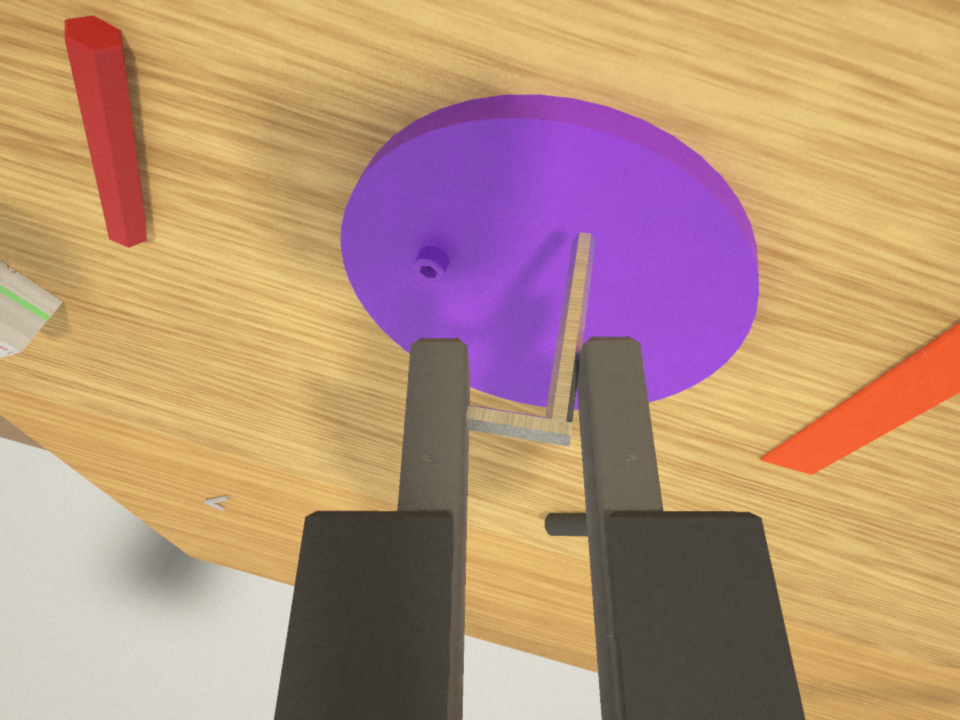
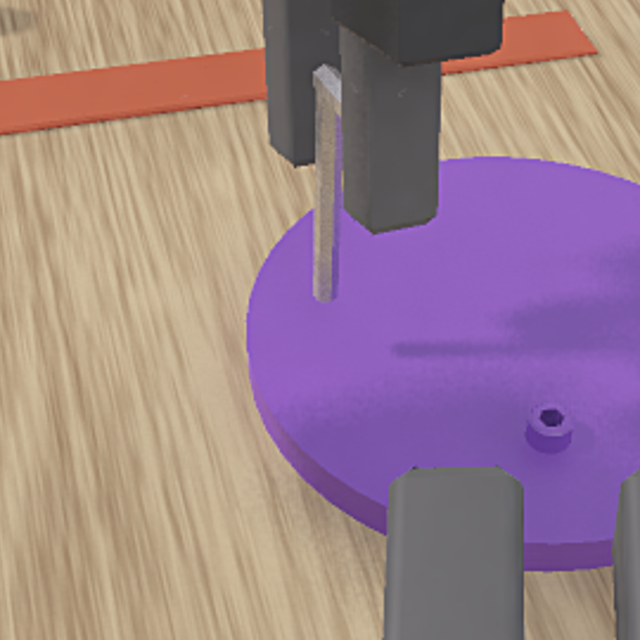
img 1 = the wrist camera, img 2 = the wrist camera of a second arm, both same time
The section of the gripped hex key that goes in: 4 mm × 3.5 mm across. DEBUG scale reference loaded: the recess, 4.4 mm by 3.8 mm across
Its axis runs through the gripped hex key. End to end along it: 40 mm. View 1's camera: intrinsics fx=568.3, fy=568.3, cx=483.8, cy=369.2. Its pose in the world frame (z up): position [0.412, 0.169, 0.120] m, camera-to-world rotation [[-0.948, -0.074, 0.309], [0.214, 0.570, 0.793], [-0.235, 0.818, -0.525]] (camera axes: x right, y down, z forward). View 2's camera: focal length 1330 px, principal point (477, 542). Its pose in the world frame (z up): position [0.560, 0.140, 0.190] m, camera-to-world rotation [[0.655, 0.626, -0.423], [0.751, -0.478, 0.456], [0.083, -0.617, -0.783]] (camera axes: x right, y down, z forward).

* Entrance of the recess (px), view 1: (428, 272)
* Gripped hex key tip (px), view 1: (584, 239)
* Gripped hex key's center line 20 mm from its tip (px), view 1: (571, 331)
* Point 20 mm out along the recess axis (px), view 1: (400, 341)
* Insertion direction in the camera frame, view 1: [0.23, -0.82, 0.53]
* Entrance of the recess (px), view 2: (551, 417)
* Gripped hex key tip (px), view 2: (325, 296)
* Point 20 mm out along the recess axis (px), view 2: (568, 324)
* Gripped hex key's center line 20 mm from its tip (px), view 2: (327, 190)
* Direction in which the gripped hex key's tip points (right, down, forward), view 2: [-0.10, 0.66, 0.74]
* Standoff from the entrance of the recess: 7.2 mm
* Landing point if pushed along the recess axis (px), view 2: (325, 329)
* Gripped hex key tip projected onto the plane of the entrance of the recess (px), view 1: (589, 211)
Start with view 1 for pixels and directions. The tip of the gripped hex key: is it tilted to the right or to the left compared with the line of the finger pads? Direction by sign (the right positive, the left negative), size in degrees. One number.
+10.4
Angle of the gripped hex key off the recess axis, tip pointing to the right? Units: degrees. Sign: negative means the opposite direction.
-3.0
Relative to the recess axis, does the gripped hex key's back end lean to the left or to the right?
Right
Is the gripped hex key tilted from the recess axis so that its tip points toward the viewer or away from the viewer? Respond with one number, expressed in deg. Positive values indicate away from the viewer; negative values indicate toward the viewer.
-2.2
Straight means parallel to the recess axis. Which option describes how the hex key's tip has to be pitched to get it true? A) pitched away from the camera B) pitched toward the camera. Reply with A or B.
A
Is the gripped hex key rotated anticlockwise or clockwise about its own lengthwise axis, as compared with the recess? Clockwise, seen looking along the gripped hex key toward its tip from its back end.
Clockwise
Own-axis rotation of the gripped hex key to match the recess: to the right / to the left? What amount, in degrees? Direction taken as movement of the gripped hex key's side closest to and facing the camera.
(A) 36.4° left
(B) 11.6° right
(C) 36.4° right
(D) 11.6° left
D
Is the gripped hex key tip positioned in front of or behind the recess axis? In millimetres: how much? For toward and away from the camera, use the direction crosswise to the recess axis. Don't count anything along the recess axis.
30.5 mm in front
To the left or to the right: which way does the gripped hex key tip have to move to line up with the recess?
Left
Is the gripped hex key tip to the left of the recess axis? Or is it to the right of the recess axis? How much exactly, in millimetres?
27.6 mm right
